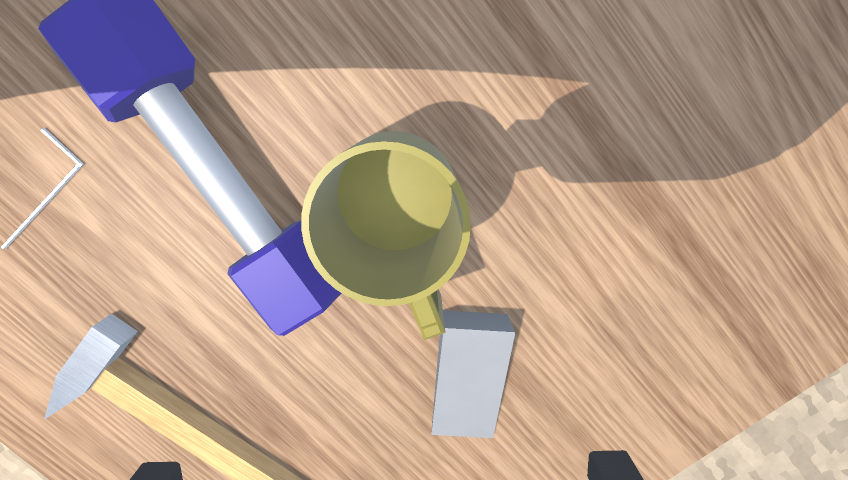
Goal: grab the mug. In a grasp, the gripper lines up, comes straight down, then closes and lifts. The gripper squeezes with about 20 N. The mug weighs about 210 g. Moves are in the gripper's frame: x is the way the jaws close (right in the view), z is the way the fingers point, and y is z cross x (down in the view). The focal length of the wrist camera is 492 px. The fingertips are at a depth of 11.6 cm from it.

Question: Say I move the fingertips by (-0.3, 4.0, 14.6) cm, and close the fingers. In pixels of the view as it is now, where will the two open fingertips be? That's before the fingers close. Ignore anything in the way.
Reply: (312, 340) and (487, 336)

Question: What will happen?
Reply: A finger catches its edge, and pushes it aside.

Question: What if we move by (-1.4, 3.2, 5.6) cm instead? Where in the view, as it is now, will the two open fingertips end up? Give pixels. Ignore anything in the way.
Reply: (230, 436) and (492, 429)

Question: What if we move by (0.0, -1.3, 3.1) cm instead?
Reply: (225, 358) and (555, 350)
